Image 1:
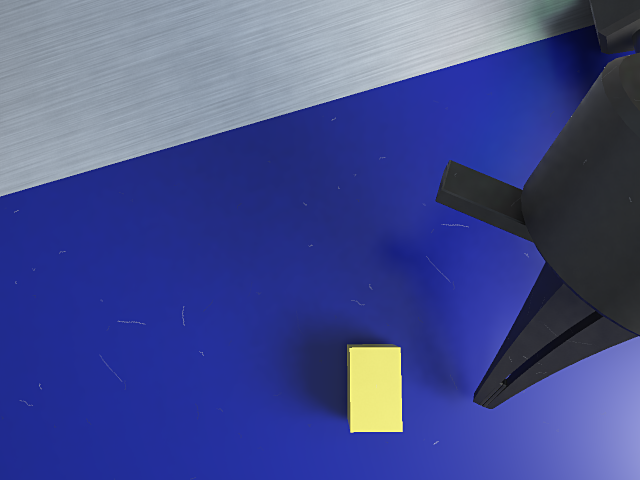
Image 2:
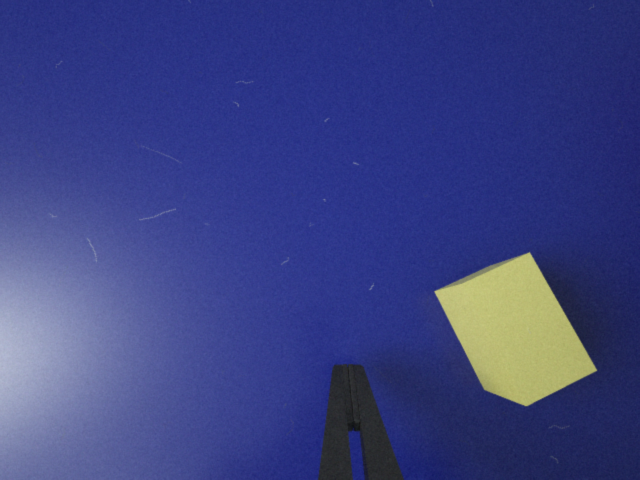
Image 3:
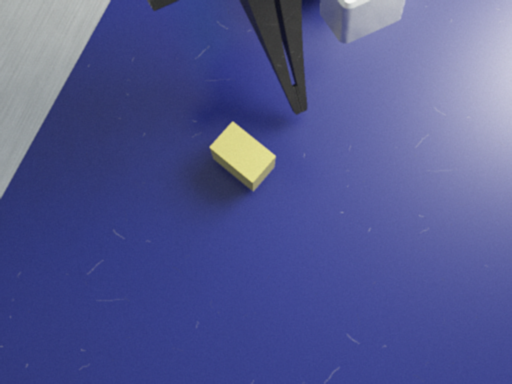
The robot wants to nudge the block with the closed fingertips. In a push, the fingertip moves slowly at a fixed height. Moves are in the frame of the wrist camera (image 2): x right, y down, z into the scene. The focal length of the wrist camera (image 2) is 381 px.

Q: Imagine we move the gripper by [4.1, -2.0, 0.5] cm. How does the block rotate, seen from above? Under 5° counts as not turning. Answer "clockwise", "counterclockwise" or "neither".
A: clockwise
